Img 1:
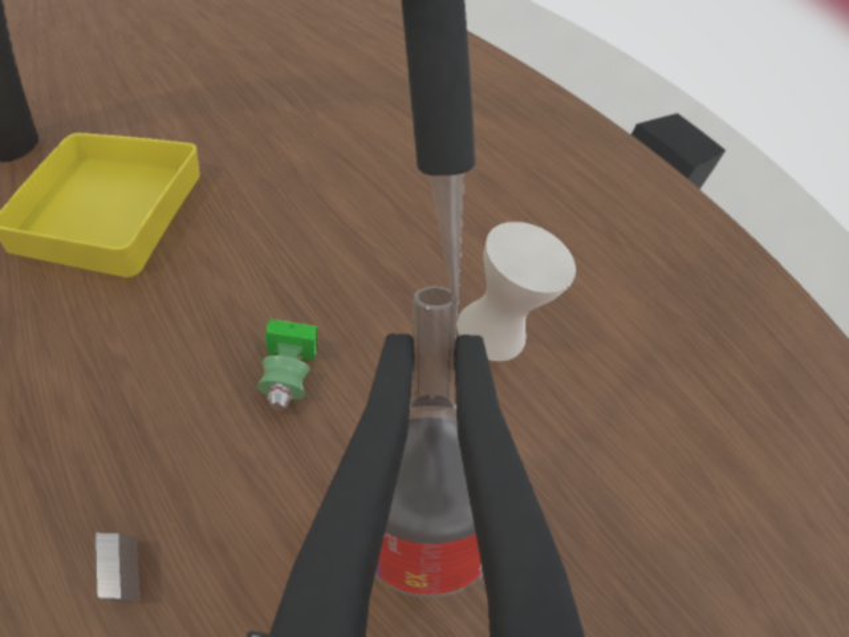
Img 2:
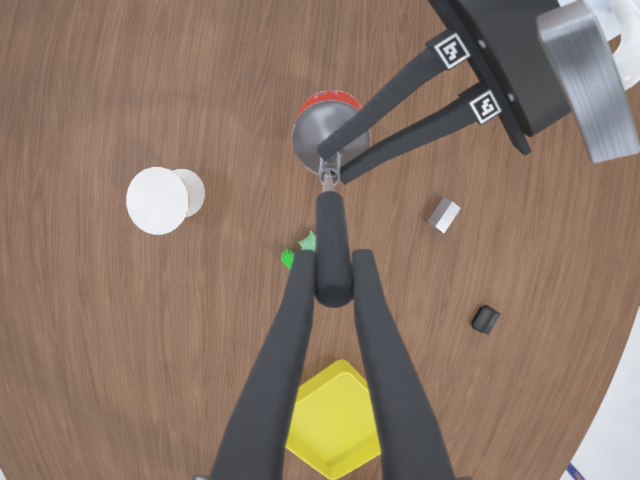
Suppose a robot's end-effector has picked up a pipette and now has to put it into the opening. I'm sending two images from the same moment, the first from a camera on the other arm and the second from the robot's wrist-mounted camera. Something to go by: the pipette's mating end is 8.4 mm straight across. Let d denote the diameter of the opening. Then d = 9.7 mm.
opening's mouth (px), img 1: (435, 296)
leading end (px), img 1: (455, 301)
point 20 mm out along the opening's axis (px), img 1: (437, 229)
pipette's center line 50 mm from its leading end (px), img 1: (442, 116)
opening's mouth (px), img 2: (329, 177)
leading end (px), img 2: (327, 168)
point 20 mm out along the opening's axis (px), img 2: (328, 192)
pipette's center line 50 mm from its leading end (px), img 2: (330, 217)
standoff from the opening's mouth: 0.2 mm
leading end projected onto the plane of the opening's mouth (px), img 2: (327, 168)
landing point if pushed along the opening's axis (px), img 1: (455, 302)
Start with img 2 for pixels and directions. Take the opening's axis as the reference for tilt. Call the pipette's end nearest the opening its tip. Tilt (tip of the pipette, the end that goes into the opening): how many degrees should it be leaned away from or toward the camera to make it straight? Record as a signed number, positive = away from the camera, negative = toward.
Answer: 4.5°
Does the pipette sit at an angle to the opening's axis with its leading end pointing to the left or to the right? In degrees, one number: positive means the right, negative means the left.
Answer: -3.2
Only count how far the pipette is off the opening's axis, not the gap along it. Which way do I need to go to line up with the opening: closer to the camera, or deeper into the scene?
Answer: Deeper into the scene.
